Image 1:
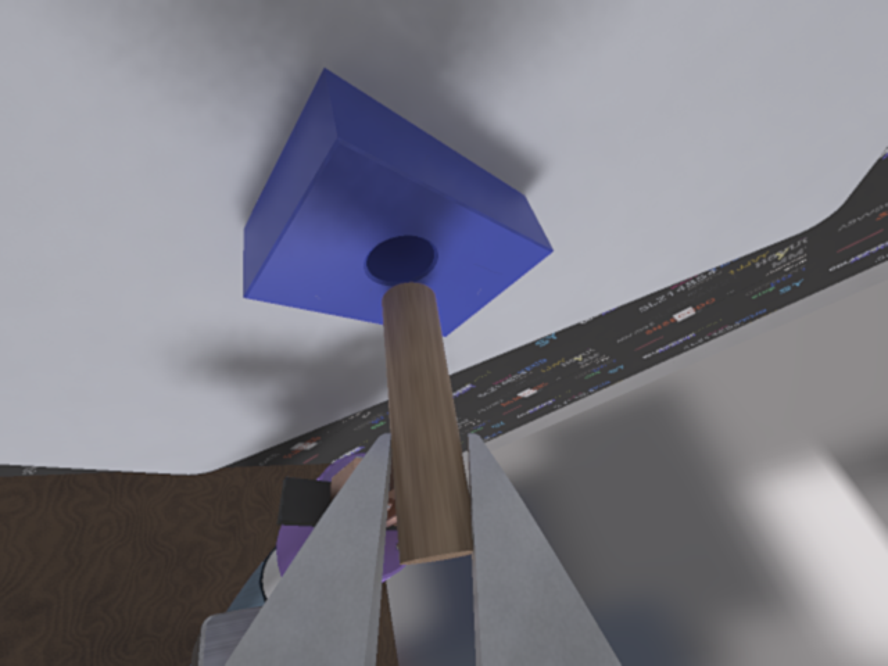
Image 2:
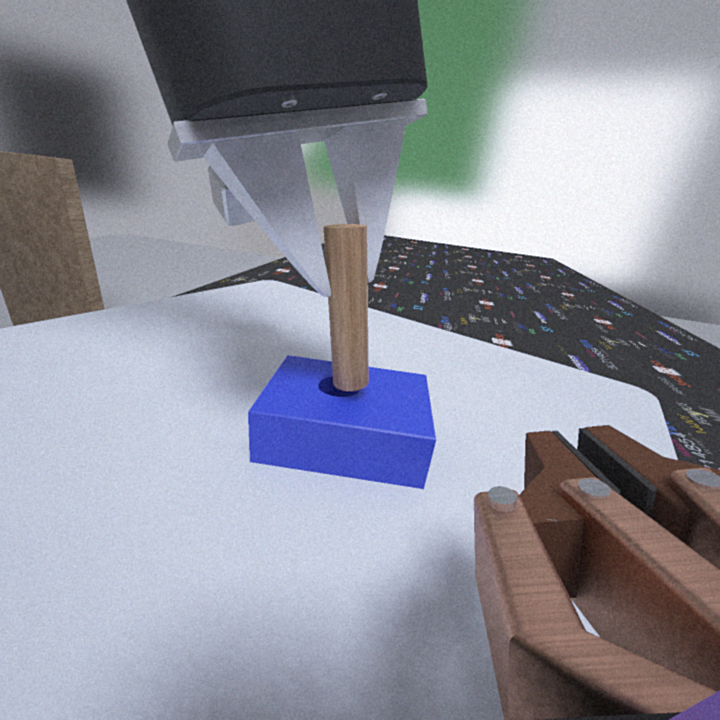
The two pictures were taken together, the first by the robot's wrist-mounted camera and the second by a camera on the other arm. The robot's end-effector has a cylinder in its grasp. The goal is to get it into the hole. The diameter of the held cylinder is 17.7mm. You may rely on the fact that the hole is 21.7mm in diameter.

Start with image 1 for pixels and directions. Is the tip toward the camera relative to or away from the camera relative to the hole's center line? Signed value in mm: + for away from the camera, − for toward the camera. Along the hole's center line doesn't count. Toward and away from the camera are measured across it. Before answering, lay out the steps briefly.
Image 1: tip at (408, 300), hole at (401, 262)
Image 2: tip at (351, 381), hole at (338, 384)
Let g be the gap along the axis, d the offset away from image 1's camera, and s the offset to the right in image 1
s ≈ -0.7 mm
In image 1 it looks 12.4 mm out along the axis: 0.77 g + 0.64 d = 12.4
In image 2 it looks 2.1 mm out along the axis: 0.87 g - 0.39 d + 0.31 s = 2.1
Solving: g = 7.4 mm, d = 10.5 mm
So: 10.5
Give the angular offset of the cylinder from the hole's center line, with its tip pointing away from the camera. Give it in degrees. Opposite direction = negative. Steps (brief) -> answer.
Tip at (408, 300)
50 mm back along its center line: (427, 454)
If it were straight, that would be at (447, 453)
The difference has a component of 3.2 px toward the camera
At about 0.81 px/mm, that's 3.2 / 0.81 = 4.0 mm
Its back end leans asin(4.0 / 50) = 5° that way, so its tip points away from the camera
So: 5
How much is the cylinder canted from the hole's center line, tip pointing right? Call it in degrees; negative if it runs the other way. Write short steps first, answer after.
Tip at (408, 300)
50 mm back along its center line: (427, 454)
If it were straight, that would be at (447, 453)
The difference has a component of 19.6 px left
At about 3.88 px/mm, that's 19.6 / 3.88 = 5.1 mm
Its back end leans asin(5.1 / 50) = 6° that way, so its tip points right
So: 6
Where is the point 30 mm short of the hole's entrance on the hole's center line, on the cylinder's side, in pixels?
(422, 345)
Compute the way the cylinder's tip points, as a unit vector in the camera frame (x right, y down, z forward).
[-0.14, -0.81, 0.56]
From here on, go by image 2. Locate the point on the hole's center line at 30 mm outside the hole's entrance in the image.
(343, 332)
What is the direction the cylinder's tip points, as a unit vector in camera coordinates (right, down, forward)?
[0.02, 0.90, 0.44]
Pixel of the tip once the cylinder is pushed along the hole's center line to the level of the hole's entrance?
(349, 394)
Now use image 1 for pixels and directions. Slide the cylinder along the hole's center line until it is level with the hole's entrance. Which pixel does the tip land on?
(404, 282)
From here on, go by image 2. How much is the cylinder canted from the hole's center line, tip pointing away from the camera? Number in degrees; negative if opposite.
0
